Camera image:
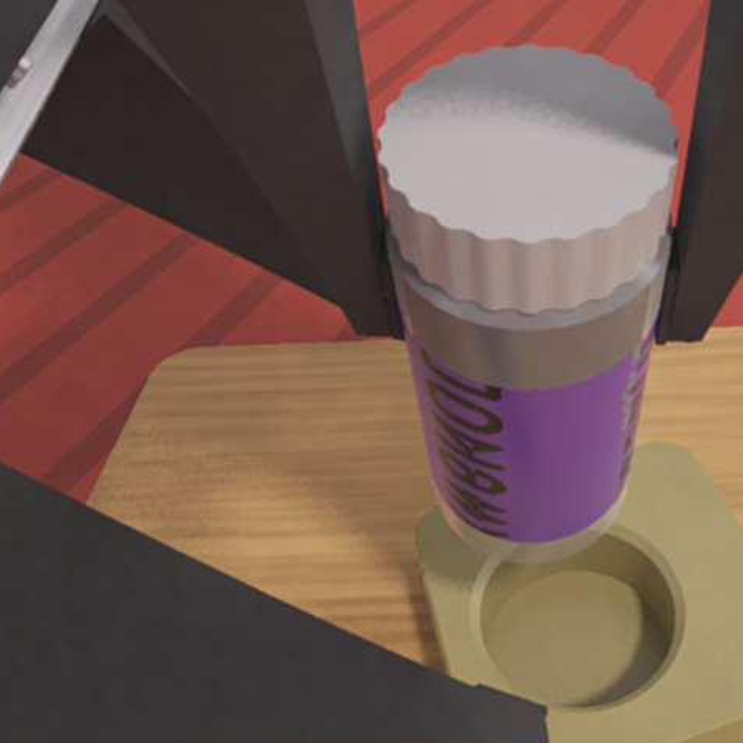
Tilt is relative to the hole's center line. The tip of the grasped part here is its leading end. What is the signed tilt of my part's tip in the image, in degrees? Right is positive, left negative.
-2°

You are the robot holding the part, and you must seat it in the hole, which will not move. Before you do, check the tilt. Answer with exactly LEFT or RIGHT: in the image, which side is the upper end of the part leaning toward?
RIGHT

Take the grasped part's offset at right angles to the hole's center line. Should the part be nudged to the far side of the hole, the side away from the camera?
No

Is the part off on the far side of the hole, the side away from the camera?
Yes

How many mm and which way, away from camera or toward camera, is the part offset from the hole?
4 mm away from the camera.

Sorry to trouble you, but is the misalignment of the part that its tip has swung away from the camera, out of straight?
Yes

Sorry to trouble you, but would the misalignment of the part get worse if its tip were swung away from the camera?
Yes

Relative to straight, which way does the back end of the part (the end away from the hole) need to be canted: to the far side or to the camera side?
Far side

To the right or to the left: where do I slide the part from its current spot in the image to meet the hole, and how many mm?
To the right, 9 mm

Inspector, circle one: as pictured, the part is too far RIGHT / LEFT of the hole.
Left

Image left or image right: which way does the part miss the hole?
Image left
